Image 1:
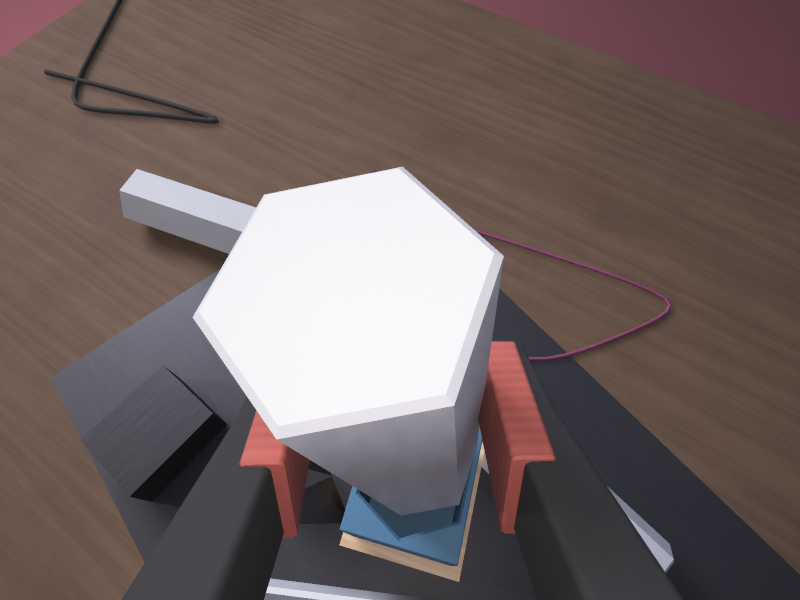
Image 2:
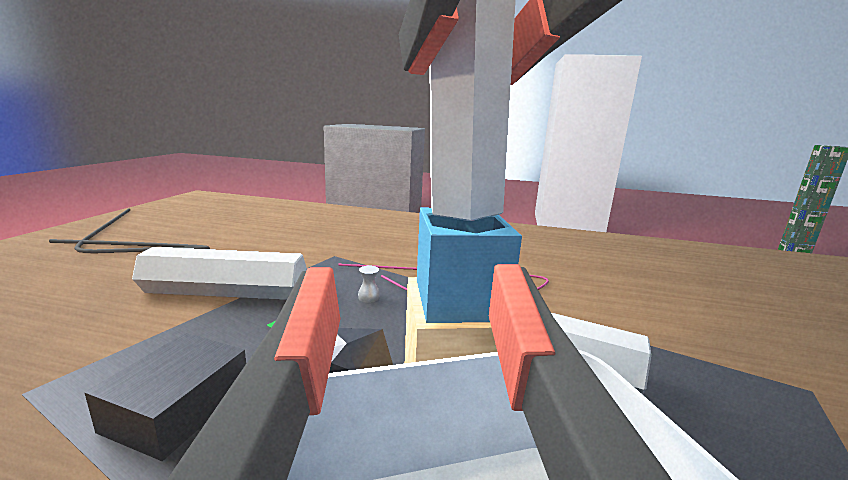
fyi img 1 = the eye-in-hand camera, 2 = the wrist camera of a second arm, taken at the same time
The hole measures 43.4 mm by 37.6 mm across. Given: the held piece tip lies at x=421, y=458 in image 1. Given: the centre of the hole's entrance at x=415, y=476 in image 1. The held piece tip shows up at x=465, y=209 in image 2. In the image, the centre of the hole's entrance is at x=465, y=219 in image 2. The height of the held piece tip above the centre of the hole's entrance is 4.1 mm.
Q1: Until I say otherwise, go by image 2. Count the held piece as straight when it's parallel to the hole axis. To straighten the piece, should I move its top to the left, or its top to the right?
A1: Top to the right

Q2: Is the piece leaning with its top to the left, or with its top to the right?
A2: Top to the left

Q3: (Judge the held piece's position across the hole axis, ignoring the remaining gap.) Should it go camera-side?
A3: Yes.

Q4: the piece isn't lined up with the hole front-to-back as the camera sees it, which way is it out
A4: back, away from the camera

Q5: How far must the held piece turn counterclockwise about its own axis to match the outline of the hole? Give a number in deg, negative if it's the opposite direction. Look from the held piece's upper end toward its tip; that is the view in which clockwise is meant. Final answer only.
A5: 5.5

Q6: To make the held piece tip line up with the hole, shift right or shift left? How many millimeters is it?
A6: right, 0.7 mm

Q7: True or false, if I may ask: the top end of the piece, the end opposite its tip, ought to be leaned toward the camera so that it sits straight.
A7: False

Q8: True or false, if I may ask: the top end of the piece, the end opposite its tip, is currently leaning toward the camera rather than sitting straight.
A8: True
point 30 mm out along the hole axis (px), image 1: x=414, y=462
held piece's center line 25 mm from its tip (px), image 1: x=415, y=446
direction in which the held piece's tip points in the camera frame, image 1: [0.11, 0.44, 0.89]
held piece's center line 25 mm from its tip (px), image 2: x=466, y=163
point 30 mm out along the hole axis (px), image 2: x=470, y=162
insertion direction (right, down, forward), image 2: [-0.04, 0.95, 0.31]
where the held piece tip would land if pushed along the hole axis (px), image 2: x=464, y=216
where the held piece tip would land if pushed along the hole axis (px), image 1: x=421, y=460
